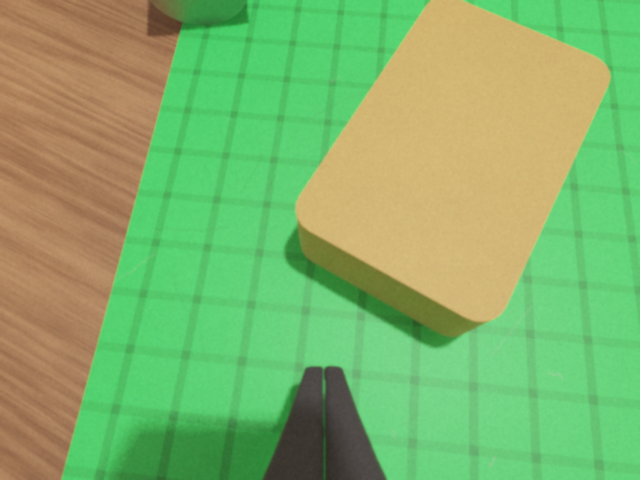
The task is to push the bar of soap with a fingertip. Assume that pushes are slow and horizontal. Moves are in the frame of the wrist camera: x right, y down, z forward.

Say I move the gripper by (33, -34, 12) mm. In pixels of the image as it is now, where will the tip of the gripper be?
(446, 236)

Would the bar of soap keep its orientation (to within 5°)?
No

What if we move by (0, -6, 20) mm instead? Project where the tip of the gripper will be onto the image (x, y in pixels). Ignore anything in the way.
(323, 335)
